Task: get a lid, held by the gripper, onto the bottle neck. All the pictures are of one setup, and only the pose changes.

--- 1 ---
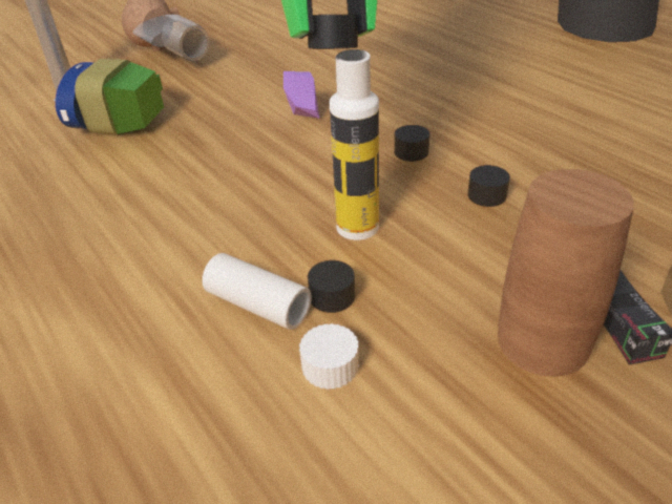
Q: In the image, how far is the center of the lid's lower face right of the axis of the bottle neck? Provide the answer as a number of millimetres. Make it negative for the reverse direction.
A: -7.8
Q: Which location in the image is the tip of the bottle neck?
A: (352, 55)
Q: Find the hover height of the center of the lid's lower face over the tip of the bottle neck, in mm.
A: 3.4

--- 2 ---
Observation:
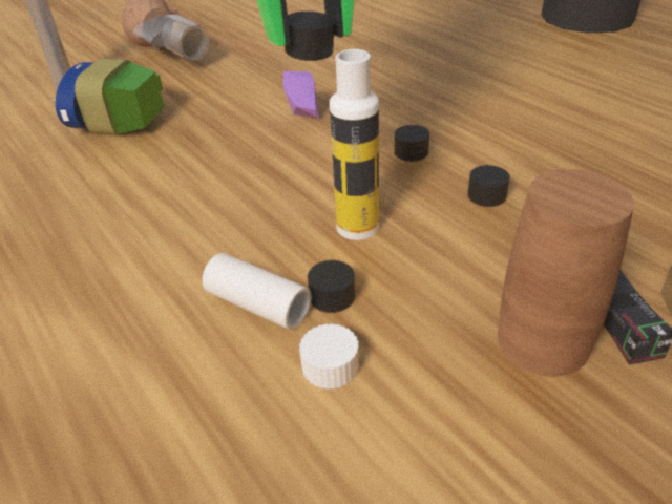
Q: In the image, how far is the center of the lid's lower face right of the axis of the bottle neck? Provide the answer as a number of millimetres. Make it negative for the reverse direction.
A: -17.5
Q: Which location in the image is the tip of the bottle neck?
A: (352, 55)
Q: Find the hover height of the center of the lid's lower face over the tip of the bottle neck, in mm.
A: 1.3

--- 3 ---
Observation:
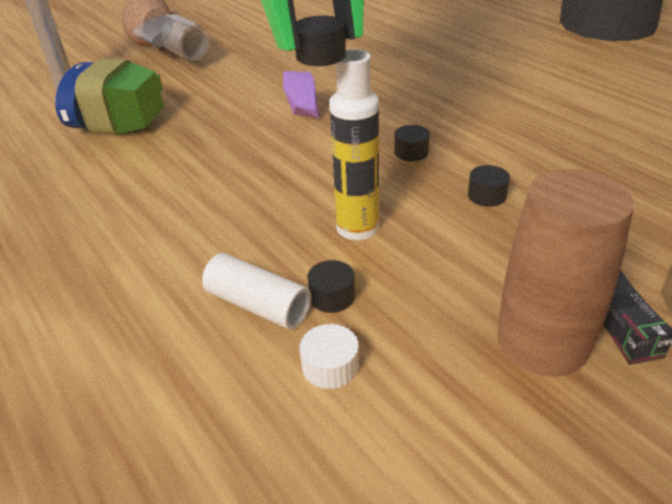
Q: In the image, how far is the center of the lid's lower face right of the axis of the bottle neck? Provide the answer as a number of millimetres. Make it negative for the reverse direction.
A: -12.5
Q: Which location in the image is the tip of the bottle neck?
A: (352, 55)
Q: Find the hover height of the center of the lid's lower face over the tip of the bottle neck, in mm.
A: 2.6

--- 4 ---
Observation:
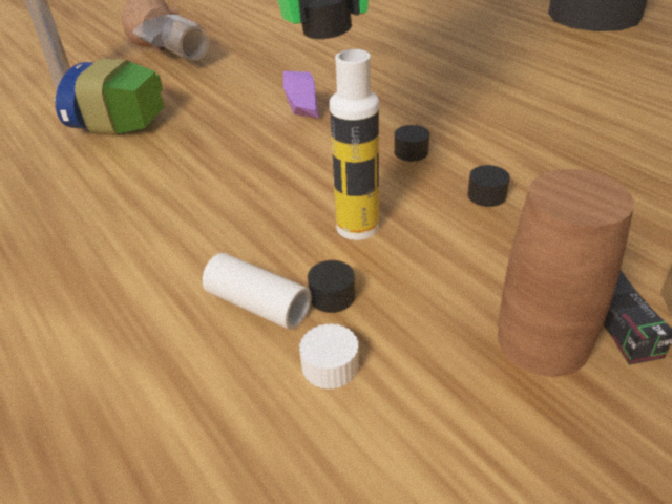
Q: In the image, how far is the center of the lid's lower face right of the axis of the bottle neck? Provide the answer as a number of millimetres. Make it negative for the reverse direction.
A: -9.6
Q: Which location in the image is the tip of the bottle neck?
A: (352, 55)
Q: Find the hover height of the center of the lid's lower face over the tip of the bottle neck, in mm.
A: 8.7

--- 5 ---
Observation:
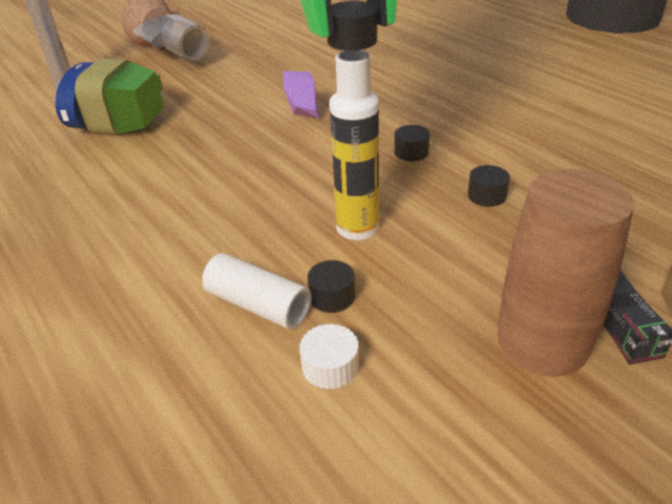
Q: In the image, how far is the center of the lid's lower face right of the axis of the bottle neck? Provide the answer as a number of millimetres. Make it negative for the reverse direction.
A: 0.0
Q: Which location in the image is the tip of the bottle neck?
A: (352, 55)
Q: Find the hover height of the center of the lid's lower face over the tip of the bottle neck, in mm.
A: 5.8

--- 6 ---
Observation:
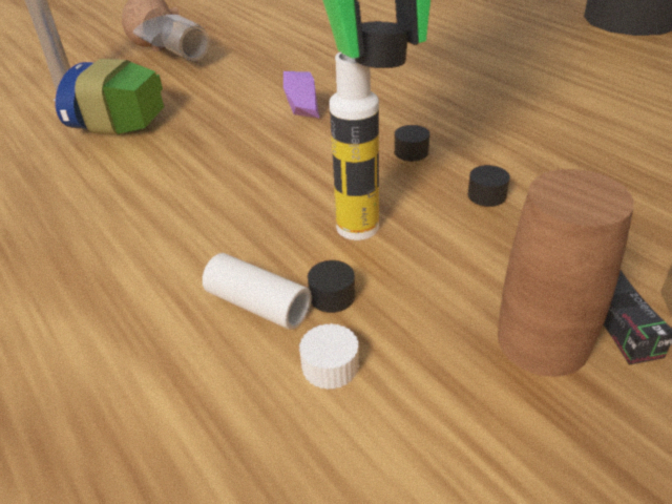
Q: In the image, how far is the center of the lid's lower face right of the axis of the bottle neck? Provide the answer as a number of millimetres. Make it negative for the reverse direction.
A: 10.6
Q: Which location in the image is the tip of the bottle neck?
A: (352, 55)
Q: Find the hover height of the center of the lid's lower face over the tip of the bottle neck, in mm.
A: 1.4

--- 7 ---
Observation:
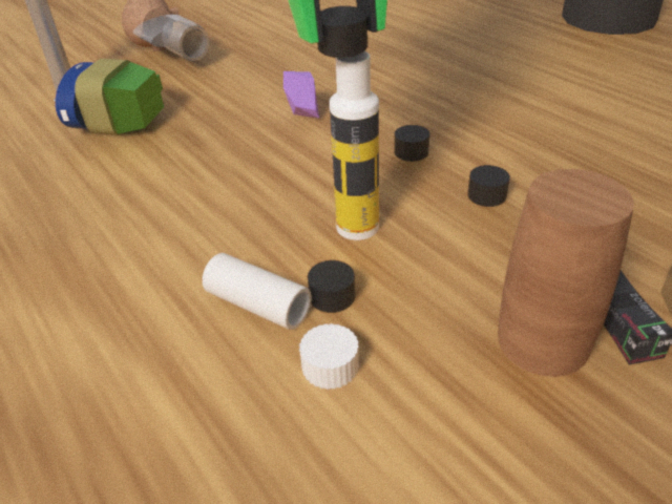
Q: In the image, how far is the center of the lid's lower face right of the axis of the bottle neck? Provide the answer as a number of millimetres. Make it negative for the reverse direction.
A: -3.8
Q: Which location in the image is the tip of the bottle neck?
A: (352, 55)
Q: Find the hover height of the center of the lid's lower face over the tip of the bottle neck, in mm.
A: 4.4

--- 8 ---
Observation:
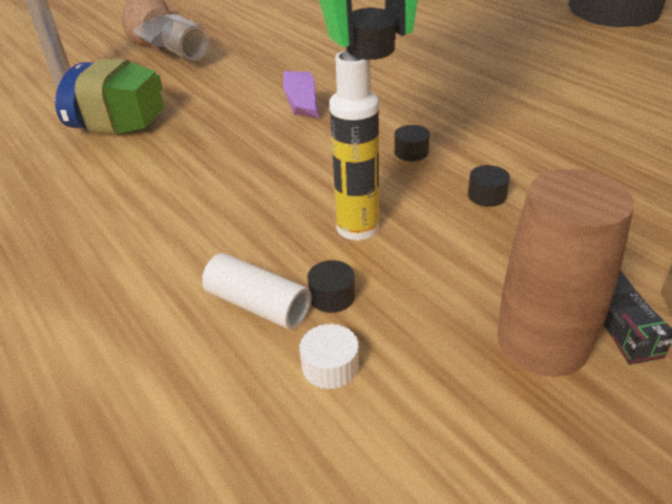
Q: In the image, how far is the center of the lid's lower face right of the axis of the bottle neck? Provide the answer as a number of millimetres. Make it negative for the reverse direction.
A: 7.1
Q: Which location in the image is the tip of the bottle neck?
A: (352, 55)
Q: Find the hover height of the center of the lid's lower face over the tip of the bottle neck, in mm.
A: 1.0
